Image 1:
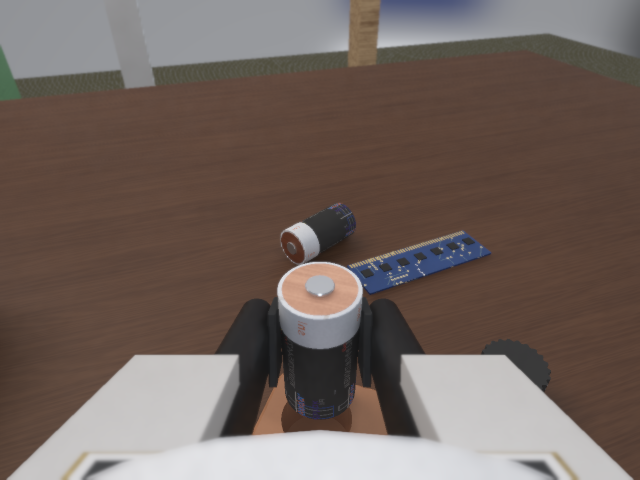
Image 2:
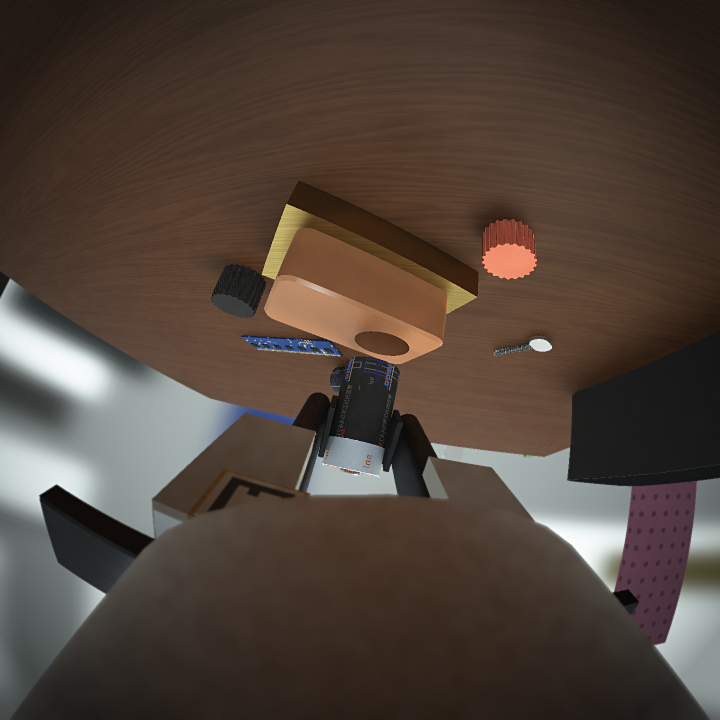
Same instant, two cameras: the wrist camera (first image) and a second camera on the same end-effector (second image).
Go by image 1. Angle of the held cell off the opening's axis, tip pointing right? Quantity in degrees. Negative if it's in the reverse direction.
0.0
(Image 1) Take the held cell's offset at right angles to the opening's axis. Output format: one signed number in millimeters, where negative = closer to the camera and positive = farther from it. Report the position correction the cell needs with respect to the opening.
-5
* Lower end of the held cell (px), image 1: (320, 388)
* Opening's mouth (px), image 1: (316, 417)
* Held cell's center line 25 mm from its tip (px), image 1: (320, 342)
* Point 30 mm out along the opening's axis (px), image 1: (316, 365)
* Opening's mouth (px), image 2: (381, 344)
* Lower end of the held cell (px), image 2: (373, 367)
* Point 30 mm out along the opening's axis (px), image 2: (368, 405)
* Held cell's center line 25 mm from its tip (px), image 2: (362, 417)
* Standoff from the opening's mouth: 10 mm
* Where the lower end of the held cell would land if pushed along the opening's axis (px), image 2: (377, 347)
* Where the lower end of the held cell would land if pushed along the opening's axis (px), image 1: (320, 404)
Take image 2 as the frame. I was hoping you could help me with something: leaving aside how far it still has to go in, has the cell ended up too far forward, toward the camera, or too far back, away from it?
back
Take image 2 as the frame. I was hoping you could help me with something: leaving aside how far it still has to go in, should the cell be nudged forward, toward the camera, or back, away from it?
forward
